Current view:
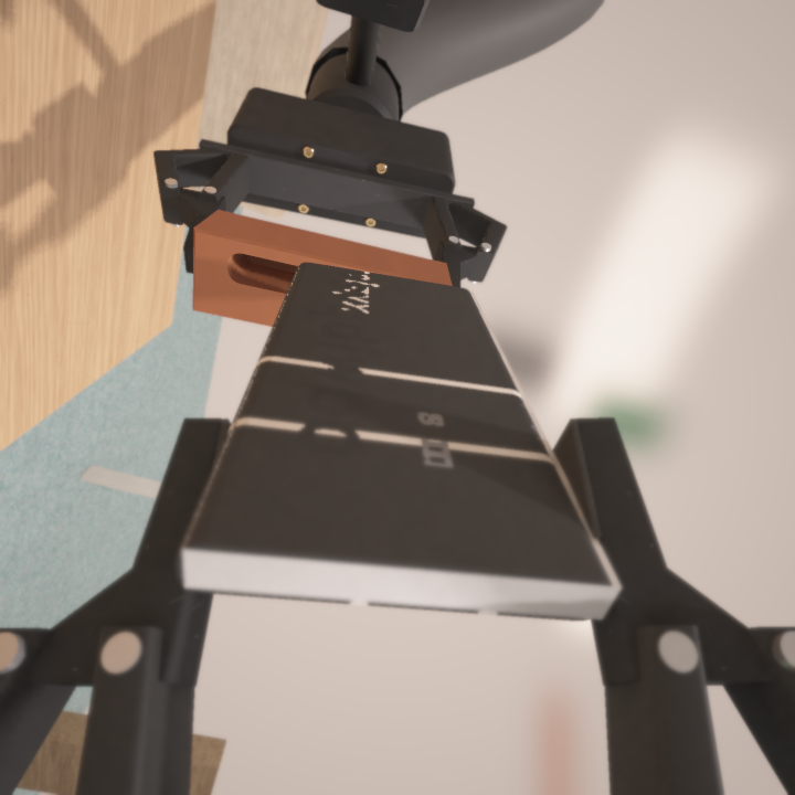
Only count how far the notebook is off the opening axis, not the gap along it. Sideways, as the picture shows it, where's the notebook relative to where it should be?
Too far right
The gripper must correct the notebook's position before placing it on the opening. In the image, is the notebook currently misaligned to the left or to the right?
To the right
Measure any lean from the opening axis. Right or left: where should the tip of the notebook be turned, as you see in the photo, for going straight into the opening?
right
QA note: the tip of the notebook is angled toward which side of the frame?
Left
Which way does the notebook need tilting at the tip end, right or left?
Right
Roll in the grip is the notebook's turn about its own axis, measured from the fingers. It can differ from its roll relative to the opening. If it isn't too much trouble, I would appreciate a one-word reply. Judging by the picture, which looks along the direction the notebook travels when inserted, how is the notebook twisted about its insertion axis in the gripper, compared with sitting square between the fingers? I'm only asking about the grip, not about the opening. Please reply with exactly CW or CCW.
CW
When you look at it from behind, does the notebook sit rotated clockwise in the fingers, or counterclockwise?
clockwise
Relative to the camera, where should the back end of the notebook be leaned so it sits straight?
Away from the camera
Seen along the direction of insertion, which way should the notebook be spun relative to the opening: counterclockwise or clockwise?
It should be spun clockwise.
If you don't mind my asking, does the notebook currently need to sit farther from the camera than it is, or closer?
farther
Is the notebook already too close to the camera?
Yes
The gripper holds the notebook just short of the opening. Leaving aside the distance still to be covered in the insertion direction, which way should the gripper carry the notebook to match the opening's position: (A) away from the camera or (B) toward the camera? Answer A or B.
A
